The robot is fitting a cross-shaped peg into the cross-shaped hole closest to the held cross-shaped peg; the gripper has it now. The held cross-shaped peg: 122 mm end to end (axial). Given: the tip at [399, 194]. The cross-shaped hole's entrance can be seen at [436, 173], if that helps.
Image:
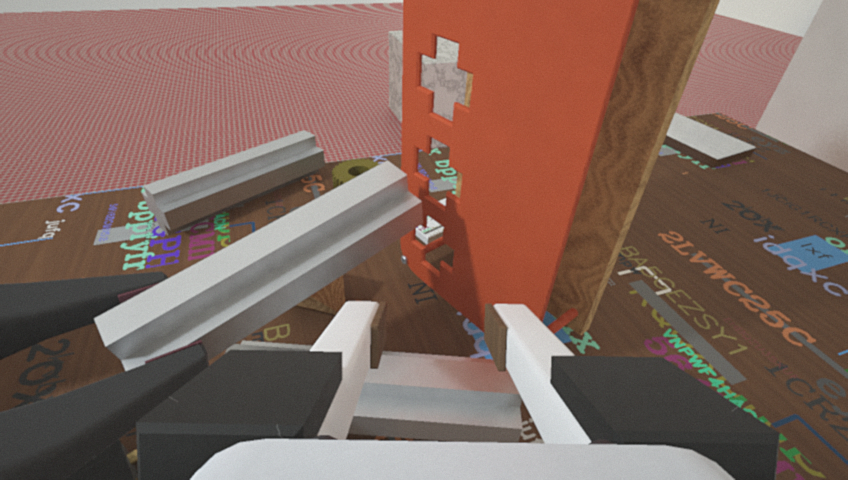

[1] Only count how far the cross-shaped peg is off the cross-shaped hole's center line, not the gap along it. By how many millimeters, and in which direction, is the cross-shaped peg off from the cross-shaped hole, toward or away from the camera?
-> 5.1 mm away from the camera

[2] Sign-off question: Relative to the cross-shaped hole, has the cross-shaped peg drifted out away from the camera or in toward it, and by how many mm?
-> Out away from the camera, 5.1 mm

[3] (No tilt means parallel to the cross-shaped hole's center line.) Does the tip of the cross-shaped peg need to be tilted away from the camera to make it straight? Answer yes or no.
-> yes

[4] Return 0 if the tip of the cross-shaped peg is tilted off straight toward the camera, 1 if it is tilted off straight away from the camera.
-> 0
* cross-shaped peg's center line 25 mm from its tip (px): [355, 221]
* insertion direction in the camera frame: [0.77, -0.37, 0.53]
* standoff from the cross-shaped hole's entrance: 19.7 mm
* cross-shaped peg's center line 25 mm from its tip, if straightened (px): [353, 213]
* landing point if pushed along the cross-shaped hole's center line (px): [432, 181]
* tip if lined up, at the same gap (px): [403, 186]
